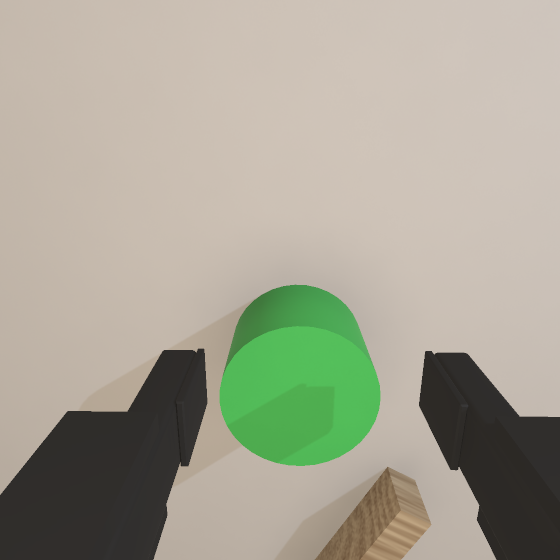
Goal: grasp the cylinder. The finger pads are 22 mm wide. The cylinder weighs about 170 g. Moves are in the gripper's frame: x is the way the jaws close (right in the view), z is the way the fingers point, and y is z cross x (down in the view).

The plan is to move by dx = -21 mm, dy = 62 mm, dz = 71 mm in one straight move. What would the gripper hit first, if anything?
The cylinder
